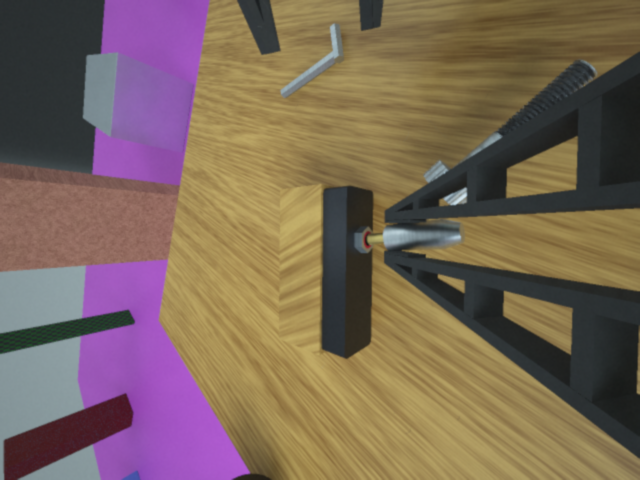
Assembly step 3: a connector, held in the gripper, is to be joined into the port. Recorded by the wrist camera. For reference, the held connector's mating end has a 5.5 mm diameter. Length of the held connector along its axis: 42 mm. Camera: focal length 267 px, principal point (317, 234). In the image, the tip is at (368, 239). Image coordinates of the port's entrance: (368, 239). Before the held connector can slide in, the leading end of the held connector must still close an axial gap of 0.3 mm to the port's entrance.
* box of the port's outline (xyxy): [364, 233, 371, 246]
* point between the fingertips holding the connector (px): (392, 236)
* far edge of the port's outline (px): (371, 239)
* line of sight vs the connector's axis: 60°
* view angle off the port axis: 60°
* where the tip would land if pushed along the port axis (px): (368, 239)

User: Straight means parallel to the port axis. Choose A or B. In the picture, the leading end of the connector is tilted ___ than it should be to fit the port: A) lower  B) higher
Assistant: A

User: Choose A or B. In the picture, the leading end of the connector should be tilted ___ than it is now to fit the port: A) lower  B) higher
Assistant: B
